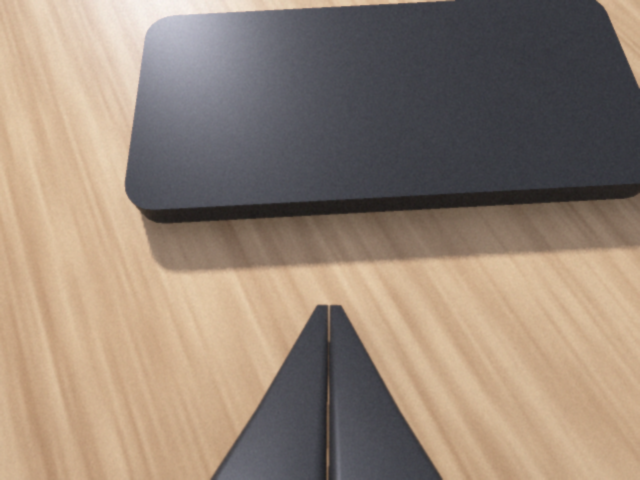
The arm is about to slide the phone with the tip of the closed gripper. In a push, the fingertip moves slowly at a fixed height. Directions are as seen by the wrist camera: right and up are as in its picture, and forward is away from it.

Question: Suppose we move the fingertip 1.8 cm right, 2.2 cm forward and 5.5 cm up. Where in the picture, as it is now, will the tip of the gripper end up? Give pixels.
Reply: (387, 115)

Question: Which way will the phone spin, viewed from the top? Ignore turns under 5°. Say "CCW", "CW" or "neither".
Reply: neither

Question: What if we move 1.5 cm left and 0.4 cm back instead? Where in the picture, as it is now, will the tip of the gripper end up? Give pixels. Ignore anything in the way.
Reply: (264, 317)
